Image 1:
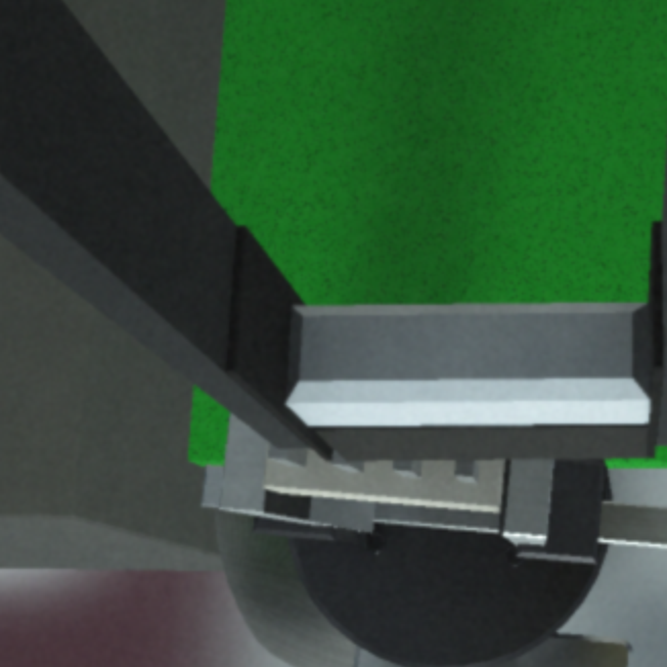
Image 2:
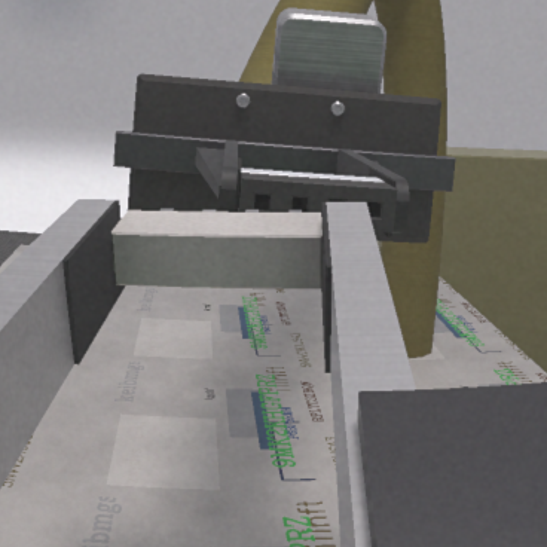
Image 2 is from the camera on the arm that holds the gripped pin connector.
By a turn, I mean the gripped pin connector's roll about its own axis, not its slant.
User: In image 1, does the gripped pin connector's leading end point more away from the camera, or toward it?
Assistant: Toward
